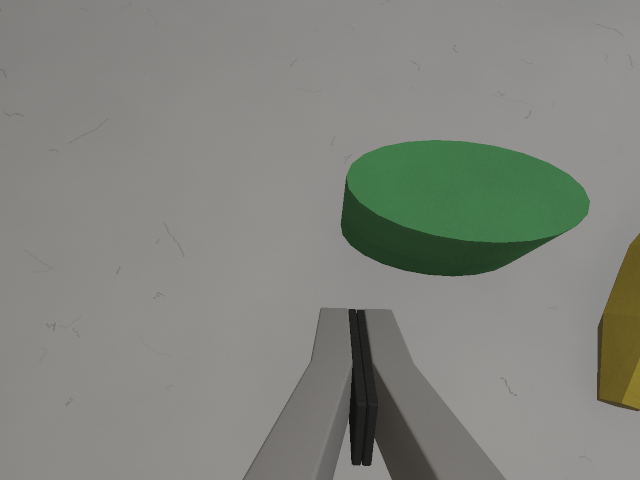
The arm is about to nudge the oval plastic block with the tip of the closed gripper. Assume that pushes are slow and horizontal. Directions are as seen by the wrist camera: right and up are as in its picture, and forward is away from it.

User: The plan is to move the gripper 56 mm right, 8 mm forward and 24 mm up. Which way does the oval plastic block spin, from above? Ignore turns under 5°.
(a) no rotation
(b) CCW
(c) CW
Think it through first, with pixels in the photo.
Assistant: The push goes from (354, 335) to (505, 264).
In the photo, it goes mostly right.
The center of mass is at (444, 214). Projected to the push's height, it's at (439, 220).
The push's line passes below the center of mass.
Pushing right, below the center of mass, turns it counterclockwise.
Answer: b
